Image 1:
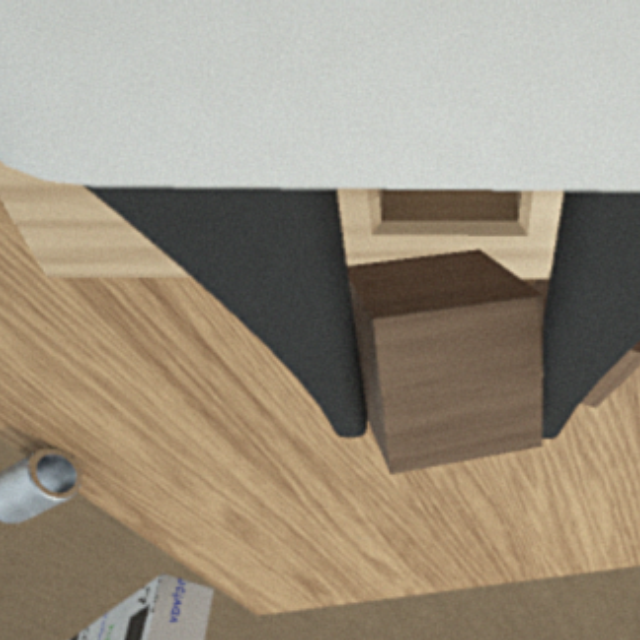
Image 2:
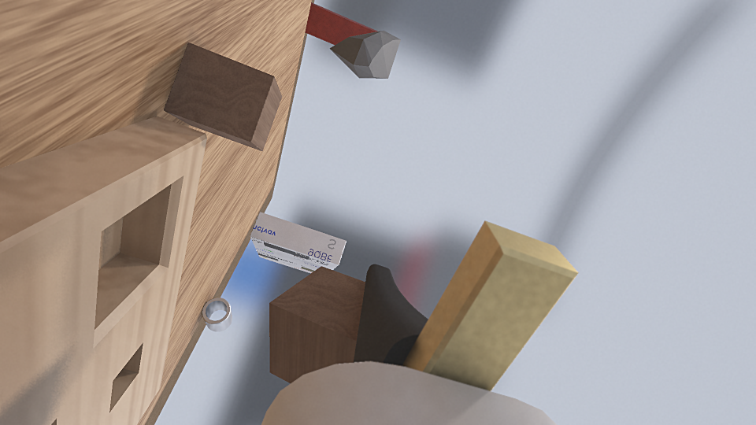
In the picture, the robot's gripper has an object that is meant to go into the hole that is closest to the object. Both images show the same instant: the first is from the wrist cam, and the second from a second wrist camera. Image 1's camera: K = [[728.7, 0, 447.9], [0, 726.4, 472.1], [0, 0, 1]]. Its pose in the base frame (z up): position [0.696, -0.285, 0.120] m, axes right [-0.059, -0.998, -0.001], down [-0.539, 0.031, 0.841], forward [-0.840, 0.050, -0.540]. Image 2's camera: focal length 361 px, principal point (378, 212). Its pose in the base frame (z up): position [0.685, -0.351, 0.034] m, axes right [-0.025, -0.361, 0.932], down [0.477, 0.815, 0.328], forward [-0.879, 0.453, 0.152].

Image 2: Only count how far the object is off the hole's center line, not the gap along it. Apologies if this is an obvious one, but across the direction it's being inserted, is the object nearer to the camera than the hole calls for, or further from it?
further
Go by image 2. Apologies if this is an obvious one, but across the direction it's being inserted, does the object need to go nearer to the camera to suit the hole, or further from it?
nearer
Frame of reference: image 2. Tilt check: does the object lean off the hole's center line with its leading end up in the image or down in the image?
Up
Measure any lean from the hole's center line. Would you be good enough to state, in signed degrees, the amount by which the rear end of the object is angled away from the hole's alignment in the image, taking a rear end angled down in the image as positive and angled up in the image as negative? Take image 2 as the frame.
+6°
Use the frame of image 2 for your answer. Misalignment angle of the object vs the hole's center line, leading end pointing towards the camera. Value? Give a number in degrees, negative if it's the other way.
-31
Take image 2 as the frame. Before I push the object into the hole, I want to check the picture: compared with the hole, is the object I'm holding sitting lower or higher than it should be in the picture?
lower
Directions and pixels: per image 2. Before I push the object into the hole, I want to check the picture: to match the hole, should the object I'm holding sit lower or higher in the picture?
higher
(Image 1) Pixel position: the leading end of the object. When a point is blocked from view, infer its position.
(417, 325)
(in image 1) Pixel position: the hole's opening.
(450, 166)
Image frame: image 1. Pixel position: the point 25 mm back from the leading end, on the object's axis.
(461, 384)
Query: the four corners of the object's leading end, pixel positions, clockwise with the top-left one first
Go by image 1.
(340, 266), (479, 248), (483, 377), (358, 398)
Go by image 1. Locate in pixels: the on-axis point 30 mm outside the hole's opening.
(450, 275)
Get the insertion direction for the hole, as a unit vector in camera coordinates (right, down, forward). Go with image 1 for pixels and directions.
[0.00, -0.84, 0.54]
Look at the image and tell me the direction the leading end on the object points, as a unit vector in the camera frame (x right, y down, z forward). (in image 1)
[-0.27, -0.48, 0.84]
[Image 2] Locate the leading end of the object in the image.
(296, 316)
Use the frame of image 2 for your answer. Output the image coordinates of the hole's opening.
(142, 254)
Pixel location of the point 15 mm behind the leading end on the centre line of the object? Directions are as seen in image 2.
(343, 336)
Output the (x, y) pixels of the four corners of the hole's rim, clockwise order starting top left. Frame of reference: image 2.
(107, 235), (179, 184), (165, 266), (99, 336)
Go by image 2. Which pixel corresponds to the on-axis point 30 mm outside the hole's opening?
(259, 289)
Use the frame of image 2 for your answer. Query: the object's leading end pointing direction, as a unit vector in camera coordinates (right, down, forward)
[-0.89, -0.24, 0.38]
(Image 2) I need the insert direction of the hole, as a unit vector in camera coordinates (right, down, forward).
[-0.93, -0.33, -0.15]
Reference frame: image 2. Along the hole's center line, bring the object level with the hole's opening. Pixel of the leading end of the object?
(140, 270)
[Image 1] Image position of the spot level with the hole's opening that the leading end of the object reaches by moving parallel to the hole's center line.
(422, 165)
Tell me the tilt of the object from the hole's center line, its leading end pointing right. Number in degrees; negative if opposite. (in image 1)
-15
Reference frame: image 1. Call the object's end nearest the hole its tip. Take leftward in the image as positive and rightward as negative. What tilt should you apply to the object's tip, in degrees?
-15°
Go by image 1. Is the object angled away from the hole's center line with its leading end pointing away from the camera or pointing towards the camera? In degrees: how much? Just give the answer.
Away, 28°
